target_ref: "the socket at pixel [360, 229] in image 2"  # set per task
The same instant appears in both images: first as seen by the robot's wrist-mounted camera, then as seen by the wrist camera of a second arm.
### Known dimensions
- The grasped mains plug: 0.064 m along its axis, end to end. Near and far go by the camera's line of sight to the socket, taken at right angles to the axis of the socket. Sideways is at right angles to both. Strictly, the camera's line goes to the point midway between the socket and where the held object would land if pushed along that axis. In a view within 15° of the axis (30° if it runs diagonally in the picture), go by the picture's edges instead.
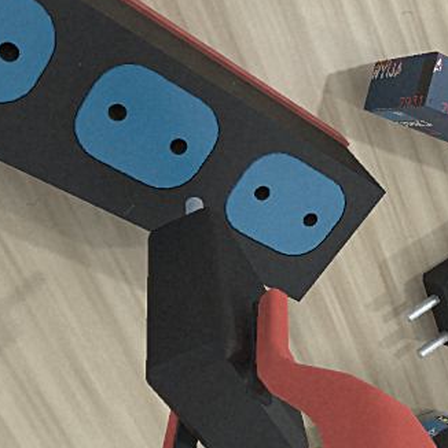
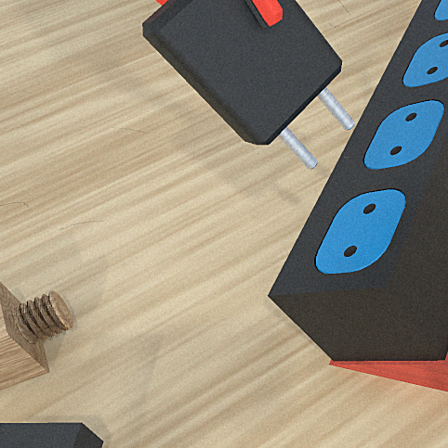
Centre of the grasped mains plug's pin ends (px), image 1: [210, 228]
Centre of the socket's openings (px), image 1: [286, 206]
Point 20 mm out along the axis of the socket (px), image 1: [304, 239]
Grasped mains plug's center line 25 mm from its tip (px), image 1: [217, 289]
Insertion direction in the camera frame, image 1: [-0.25, -0.46, 0.85]
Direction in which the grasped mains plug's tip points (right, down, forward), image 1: [-0.18, -0.54, 0.82]
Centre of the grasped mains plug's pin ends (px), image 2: [332, 146]
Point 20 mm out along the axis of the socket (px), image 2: [327, 186]
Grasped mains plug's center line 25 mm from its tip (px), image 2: [283, 89]
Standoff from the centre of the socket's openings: 18 mm
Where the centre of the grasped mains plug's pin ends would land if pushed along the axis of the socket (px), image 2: [358, 182]
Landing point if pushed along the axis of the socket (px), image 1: [201, 199]
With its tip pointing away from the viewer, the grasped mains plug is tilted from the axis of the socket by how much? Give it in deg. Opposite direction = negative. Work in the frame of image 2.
-5
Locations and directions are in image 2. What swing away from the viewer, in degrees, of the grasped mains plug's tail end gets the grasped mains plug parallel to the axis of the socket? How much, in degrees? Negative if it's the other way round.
-5
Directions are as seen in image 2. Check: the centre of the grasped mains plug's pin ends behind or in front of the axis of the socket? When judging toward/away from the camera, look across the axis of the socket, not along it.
Behind
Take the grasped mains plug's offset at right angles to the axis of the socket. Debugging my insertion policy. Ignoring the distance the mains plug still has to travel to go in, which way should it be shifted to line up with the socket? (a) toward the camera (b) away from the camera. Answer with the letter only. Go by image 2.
a
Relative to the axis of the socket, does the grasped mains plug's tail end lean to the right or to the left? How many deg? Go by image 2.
5 degrees left
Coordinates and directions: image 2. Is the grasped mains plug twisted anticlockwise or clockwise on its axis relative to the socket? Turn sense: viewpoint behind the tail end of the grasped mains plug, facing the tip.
Clockwise
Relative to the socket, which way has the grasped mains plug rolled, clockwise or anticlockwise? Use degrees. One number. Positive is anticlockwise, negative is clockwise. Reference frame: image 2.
-29
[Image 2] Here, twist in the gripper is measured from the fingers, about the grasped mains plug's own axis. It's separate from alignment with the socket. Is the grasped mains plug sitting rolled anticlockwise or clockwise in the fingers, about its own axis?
Clockwise
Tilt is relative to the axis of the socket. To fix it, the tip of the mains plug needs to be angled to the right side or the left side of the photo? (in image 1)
It needs to be angled to the left side.
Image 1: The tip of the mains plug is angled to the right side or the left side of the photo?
It is angled to the right side.
